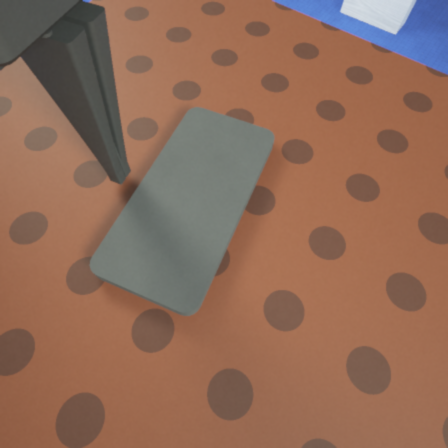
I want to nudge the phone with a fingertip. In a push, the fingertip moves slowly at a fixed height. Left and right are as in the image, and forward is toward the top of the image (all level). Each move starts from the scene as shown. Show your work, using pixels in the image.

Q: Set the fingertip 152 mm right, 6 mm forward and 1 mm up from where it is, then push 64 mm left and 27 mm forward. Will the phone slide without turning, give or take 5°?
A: Center of mass: (192, 196)
Path: (330, 171) to (242, 142)
Looking along the push, its line passes 59 mm right of the center of mass.
Pushing on the right turns it counterclockwise.
Answer: No

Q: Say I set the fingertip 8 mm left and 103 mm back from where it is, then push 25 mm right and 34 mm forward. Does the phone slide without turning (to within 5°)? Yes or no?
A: Center of mass: (192, 196)
Path: (80, 322) to (131, 266)
Looking along the push, its line passes 1 mm right of the center of mass.
That leaves almost no lever to turn it.
Answer: Yes
